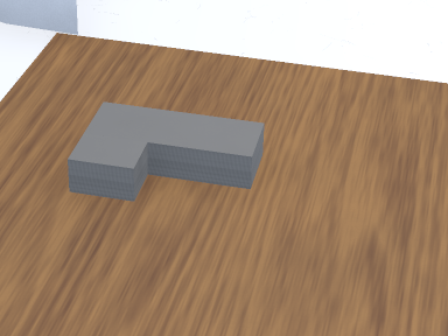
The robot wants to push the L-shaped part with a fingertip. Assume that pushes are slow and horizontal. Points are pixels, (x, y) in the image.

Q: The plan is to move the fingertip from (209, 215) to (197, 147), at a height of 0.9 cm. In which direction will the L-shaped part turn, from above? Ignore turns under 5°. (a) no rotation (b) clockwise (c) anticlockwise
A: c
